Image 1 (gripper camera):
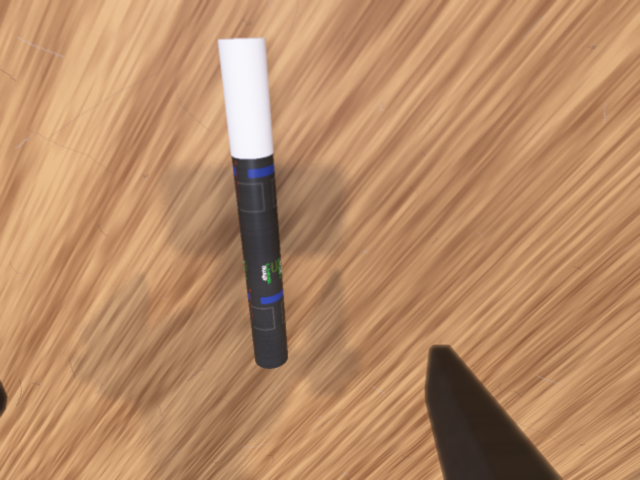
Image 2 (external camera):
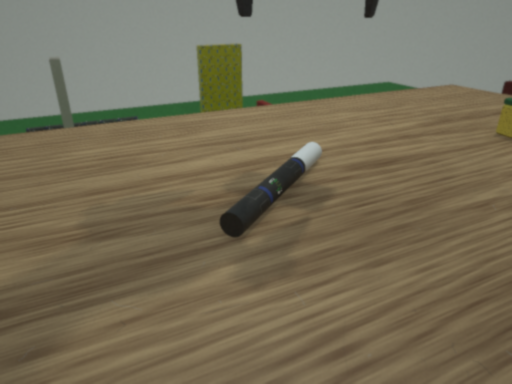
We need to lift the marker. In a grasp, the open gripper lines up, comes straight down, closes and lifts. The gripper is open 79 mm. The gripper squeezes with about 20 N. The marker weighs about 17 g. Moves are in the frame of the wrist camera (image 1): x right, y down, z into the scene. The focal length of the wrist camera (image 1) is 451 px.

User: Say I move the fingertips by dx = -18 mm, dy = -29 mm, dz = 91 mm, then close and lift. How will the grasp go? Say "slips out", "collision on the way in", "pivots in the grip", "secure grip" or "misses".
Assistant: misses

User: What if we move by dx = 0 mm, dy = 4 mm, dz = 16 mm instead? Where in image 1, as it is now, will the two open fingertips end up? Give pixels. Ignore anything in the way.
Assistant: (50, 372) and (409, 366)
